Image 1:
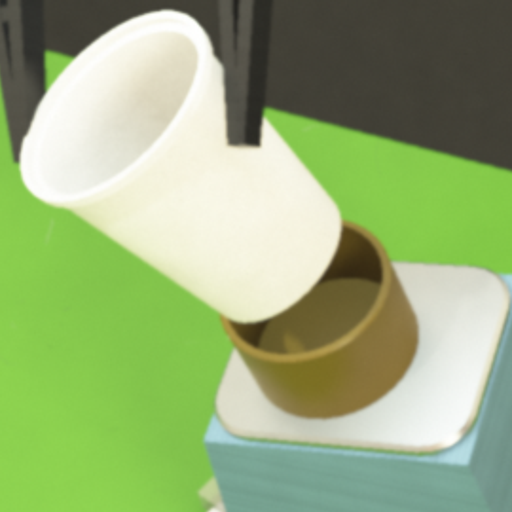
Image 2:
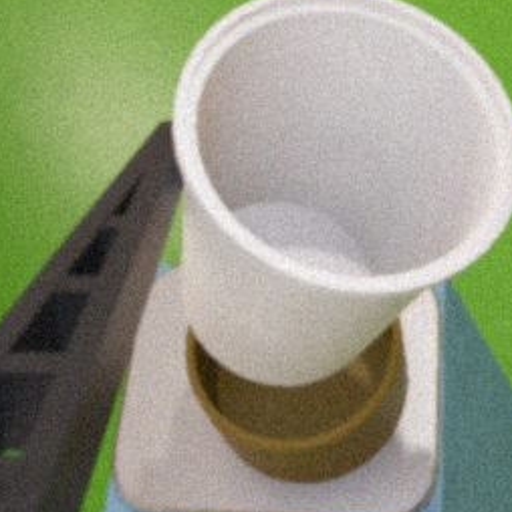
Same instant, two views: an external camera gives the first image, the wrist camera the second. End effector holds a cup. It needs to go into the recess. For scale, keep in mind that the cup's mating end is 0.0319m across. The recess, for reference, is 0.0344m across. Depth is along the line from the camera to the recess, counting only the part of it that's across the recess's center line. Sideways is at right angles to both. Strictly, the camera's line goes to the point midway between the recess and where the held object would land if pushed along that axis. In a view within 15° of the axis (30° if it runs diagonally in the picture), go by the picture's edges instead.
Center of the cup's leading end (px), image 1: (276, 255)
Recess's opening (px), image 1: (304, 287)
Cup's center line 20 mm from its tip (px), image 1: (213, 198)
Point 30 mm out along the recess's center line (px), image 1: (255, 196)
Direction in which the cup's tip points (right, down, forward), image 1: [0.49, 0.50, 0.71]
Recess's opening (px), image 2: (292, 338)
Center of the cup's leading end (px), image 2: (281, 287)
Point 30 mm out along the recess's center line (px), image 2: (264, 265)
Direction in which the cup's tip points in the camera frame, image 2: [-0.23, 0.56, 0.79]
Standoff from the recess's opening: 14.7 mm
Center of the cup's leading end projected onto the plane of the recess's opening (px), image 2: (294, 321)
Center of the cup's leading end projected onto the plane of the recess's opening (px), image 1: (299, 298)
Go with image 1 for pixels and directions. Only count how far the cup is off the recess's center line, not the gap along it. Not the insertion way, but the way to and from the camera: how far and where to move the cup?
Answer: 2.2 mm farther from the camera
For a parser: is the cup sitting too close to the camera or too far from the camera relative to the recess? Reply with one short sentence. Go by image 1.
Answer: It is too close to the camera.
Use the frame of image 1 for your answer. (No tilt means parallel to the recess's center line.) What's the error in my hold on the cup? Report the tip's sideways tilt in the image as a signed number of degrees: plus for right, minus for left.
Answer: 16°
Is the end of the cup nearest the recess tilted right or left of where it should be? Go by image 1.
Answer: right
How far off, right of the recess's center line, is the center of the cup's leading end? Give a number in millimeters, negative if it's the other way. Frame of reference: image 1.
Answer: -1.9
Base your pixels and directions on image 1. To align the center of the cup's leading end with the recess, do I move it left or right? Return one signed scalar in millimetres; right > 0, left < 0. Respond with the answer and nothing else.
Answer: +1.9
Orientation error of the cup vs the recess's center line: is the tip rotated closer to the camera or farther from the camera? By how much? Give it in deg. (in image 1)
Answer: 11 degrees closer
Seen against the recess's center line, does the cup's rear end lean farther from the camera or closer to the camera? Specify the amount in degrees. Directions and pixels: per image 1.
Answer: 11 degrees farther
